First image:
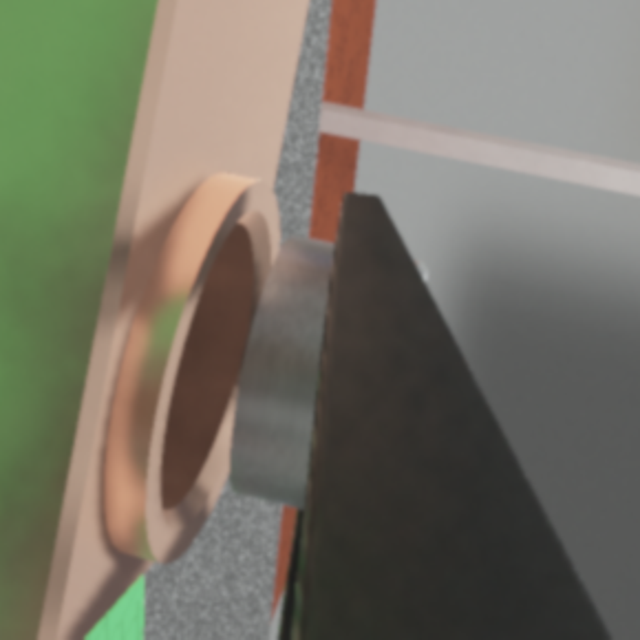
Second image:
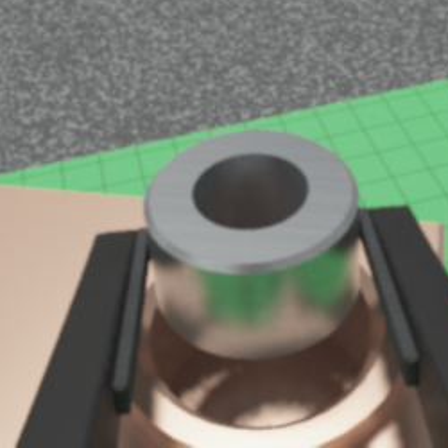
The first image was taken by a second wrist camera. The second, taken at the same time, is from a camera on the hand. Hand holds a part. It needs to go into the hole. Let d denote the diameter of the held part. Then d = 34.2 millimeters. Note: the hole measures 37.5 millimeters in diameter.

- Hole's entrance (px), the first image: (222, 366)
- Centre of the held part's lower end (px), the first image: (267, 361)
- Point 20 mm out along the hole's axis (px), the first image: (370, 402)
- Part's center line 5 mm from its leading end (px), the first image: (303, 369)
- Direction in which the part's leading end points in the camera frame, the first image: [-0.97, -0.18, 0.14]
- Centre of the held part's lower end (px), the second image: (257, 275)
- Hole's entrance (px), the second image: (259, 316)
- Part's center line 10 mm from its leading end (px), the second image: (253, 230)
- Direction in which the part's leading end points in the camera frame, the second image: [0.06, 0.87, 0.49]
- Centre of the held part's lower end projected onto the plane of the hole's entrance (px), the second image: (259, 295)
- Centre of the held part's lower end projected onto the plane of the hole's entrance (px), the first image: (232, 353)
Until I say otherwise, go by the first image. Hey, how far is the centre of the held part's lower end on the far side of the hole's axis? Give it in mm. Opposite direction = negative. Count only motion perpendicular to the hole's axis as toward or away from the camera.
4.0
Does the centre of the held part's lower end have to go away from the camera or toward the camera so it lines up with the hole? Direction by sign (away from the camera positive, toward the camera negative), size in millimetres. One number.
-4.0
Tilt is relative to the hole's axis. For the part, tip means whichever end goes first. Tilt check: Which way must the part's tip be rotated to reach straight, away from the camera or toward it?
The tip must be rotated 2.5° away from the camera.
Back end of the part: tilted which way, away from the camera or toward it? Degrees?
Away from the camera, 2.5°
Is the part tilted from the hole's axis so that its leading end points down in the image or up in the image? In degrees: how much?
Down, 1.3°
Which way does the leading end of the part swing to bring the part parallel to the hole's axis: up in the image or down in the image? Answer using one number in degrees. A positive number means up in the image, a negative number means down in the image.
1.3
